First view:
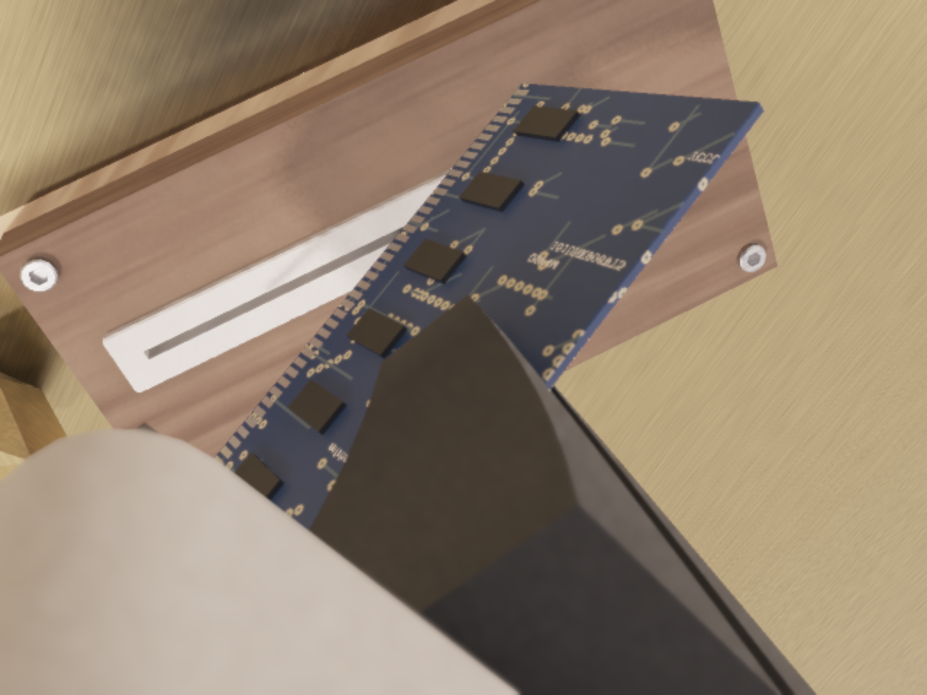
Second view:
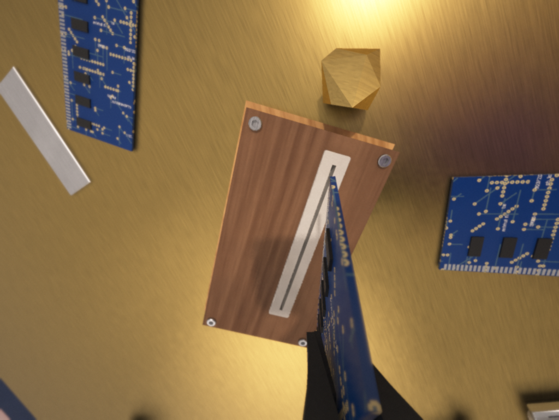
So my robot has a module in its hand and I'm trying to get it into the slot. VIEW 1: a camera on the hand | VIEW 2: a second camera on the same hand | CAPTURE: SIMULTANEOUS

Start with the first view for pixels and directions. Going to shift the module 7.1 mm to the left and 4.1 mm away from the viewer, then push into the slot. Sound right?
Not yet. That move goes the wrong way. Tilt the module's tail end 19 deg to the left, pivoting on its leading end. Twist it 18 deg clockwise, as seen from its tail end. Move the module 7.1 mm to the right and 4.1 mm away from the viewer. Then guide it straight in.

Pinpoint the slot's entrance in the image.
(373, 246)

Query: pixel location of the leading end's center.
(351, 296)

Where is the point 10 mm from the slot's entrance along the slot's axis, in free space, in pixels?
(383, 266)

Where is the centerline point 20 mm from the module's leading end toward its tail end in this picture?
(410, 325)

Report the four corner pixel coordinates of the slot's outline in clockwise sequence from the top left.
(153, 346), (585, 138), (588, 147), (158, 355)

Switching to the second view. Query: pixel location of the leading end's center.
(323, 267)

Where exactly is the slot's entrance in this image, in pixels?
(303, 247)

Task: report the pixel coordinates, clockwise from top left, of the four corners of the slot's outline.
(330, 168), (334, 169), (283, 308), (280, 307)

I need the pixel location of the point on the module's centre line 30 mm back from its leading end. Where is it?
(329, 344)

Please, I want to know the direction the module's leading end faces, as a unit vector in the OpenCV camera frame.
[0.09, -0.65, 0.76]

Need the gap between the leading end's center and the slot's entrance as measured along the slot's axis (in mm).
24.8 mm

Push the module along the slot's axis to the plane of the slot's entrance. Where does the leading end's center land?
(315, 238)

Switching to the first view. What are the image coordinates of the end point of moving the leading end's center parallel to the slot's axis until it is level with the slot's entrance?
(330, 242)
